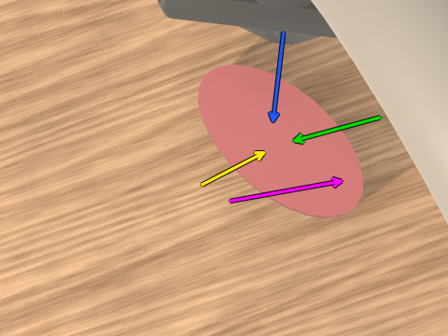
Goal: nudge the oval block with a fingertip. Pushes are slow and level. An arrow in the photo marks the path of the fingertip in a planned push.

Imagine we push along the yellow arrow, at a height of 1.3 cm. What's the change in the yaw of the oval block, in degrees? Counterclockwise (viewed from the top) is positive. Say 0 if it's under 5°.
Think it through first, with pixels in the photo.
The push goes from [202, 184] to [263, 152].
In the photo, it goes mostly right.
The center of mass is at [280, 143].
The push's line passes through the center of mass.
Pushing right, through the center of mass, slides it with almost no turn.
Answer: 0
